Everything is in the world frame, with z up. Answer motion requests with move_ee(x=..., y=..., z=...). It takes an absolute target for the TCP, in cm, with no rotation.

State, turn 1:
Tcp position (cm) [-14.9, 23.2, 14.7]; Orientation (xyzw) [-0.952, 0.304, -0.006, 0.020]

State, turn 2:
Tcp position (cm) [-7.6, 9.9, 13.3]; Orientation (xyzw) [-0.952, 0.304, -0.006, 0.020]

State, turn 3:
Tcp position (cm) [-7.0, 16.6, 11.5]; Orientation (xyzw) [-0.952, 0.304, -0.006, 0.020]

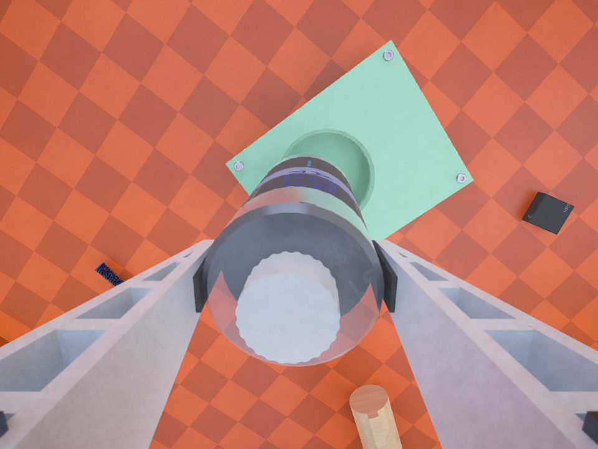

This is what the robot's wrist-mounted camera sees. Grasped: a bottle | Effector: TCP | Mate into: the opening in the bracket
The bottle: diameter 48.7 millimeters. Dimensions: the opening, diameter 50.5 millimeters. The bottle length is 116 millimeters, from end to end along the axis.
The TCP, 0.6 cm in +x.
move_ee(x=-6.4, y=16.6, z=11.5)
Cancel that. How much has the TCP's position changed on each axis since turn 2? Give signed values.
[0.6, 6.7, -1.8]
